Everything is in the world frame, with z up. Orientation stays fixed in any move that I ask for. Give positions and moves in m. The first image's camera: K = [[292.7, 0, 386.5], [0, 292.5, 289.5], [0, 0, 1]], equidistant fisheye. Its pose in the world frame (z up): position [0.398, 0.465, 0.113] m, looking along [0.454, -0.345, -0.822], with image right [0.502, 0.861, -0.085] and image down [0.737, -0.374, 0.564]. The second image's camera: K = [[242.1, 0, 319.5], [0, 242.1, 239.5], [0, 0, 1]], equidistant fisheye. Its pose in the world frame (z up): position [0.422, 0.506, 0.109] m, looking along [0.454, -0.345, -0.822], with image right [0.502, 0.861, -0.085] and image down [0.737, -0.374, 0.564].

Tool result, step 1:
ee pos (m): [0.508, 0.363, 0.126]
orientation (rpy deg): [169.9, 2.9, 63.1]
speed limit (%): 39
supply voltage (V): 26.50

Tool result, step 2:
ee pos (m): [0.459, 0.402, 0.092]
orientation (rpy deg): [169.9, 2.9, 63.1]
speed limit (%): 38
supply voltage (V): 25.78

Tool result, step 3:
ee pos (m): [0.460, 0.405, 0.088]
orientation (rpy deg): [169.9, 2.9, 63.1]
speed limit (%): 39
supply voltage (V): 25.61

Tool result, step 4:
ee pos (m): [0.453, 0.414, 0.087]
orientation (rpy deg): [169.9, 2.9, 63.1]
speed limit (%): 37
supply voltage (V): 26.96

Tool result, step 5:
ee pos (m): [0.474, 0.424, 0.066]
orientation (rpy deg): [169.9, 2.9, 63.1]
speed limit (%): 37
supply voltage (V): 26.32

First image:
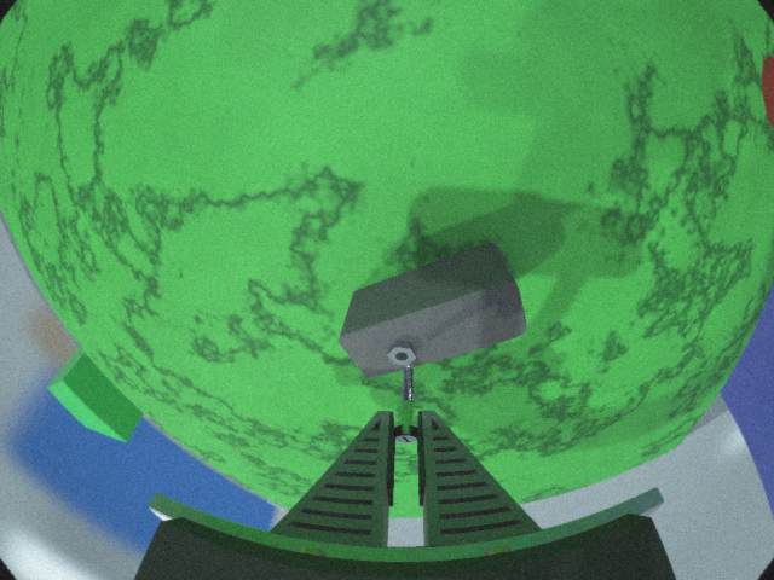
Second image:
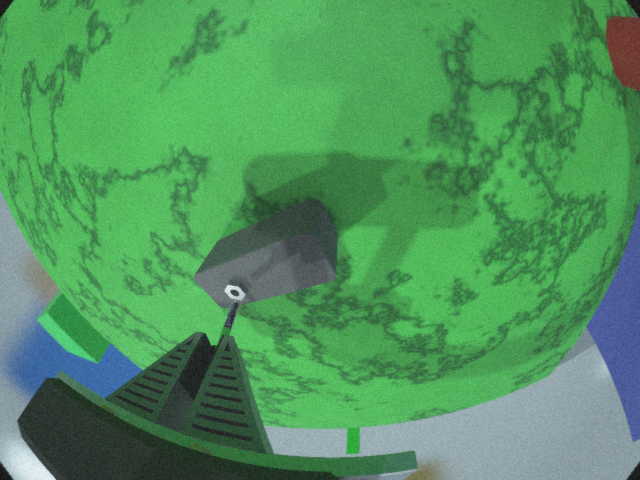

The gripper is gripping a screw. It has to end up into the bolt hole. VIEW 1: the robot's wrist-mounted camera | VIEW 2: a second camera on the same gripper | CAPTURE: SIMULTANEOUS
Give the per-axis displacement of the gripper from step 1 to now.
[-0.034, 0.061, -0.060]
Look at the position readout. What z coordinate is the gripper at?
0.066 m
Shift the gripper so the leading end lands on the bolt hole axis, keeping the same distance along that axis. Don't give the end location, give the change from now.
[-0.001, -0.003, 0.000]
